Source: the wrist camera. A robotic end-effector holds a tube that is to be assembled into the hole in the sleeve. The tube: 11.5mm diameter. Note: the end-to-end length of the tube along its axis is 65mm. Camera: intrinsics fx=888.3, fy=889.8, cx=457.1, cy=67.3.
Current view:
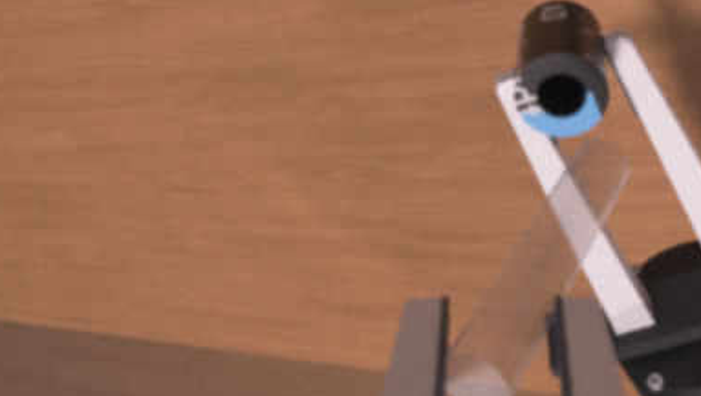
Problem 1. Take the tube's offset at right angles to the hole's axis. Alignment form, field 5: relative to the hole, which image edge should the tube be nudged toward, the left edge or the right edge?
Left edge

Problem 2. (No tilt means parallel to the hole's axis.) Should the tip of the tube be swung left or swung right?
It should be swung left.
